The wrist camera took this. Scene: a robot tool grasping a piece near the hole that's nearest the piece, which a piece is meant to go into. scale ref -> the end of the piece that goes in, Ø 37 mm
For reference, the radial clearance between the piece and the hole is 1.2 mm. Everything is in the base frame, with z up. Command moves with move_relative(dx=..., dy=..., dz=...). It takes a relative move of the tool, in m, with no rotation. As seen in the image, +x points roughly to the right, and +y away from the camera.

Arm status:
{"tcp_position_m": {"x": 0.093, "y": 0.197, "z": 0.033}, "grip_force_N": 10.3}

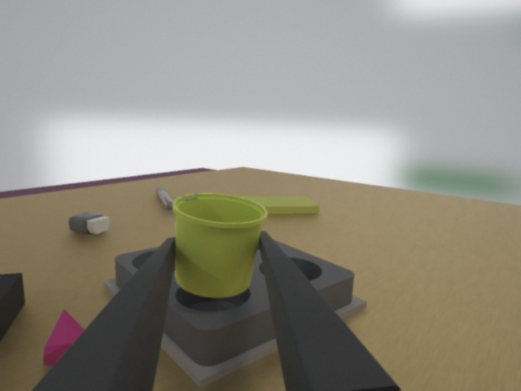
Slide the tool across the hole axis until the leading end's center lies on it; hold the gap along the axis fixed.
move_relative(dx=0.000, dy=0.010, dz=0.000)
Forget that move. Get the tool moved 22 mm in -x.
move_relative(dx=-0.022, dy=0.000, dz=0.000)
